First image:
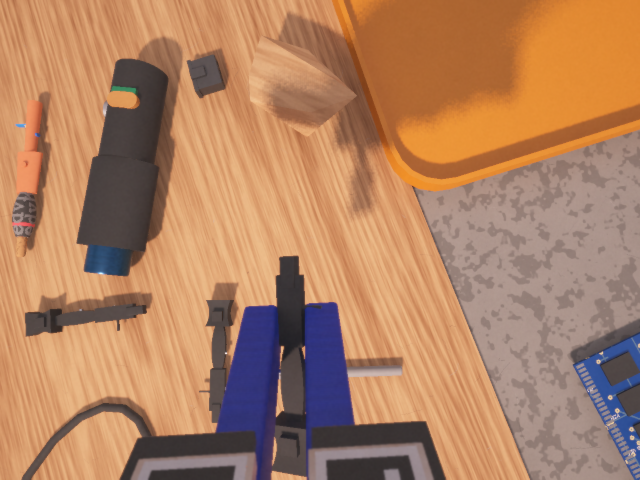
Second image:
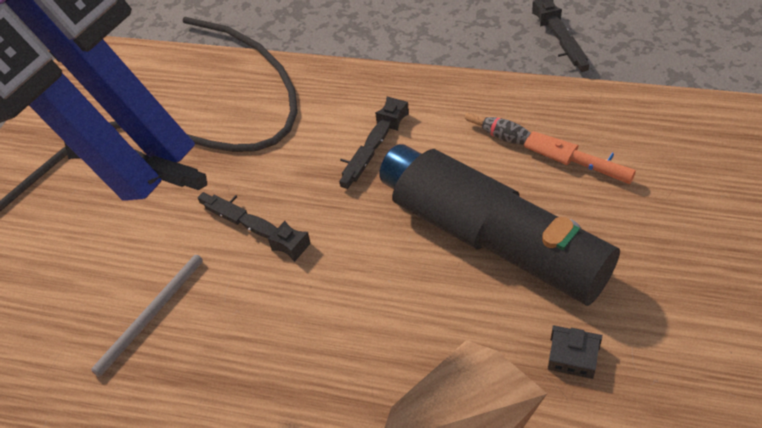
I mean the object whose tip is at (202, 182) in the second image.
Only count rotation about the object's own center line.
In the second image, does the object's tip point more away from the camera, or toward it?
Toward
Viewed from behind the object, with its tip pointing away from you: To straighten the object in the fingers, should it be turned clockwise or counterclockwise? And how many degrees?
Clockwise, 21 degrees
